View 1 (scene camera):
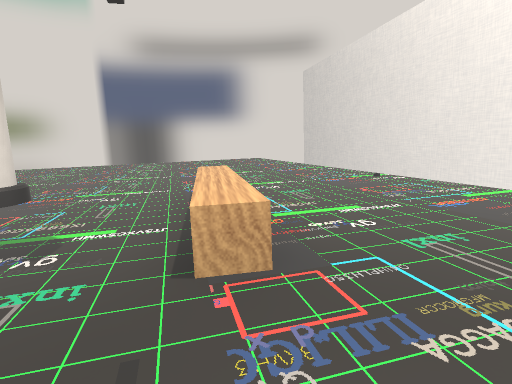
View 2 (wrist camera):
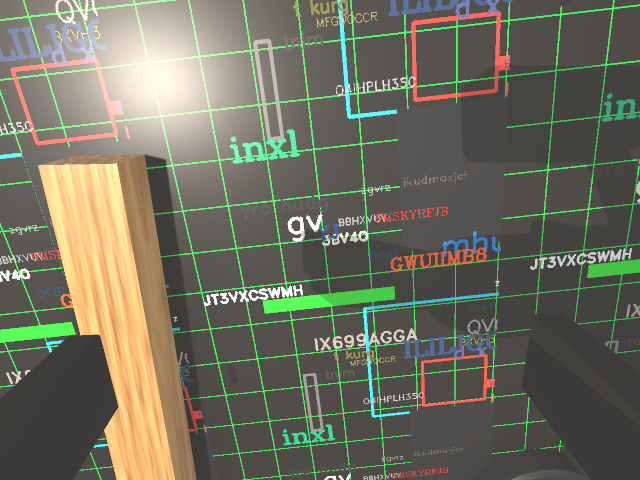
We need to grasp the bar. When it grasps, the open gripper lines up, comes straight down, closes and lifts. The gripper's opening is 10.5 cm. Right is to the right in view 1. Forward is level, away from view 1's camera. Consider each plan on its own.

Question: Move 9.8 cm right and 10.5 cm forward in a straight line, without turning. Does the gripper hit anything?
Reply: No.

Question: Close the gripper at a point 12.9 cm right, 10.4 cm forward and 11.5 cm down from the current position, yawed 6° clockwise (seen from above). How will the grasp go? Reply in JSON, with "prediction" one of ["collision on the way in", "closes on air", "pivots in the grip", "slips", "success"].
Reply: {"prediction": "collision on the way in"}

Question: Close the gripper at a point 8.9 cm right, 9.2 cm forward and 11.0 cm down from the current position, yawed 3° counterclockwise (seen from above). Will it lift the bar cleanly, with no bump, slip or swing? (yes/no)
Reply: yes

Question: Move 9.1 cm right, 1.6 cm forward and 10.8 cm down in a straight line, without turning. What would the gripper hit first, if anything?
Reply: Nothing

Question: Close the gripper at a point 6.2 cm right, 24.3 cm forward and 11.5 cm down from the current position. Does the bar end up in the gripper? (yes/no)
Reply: no

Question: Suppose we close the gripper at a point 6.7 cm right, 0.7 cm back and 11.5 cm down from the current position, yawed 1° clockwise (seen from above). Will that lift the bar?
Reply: No
